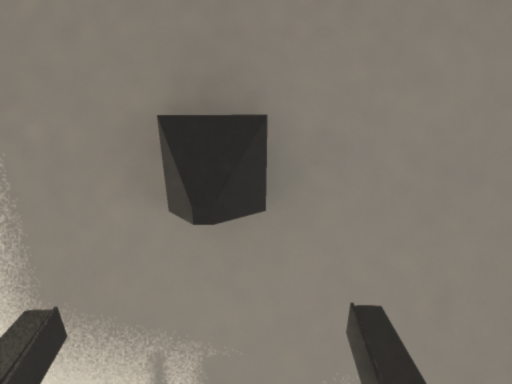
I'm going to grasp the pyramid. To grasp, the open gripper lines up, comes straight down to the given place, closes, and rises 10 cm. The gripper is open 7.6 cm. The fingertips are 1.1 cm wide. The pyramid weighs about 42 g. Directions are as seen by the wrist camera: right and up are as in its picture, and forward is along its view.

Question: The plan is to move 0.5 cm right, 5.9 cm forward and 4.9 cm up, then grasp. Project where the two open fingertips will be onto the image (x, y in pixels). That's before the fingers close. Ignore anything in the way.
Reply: (148, 158) and (323, 156)

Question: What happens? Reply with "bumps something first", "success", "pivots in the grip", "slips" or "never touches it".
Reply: success

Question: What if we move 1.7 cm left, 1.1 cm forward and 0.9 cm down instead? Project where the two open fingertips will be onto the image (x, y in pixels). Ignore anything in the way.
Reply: (28, 336) and (282, 332)

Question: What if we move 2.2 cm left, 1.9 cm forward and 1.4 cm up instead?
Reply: (27, 255) and (264, 252)
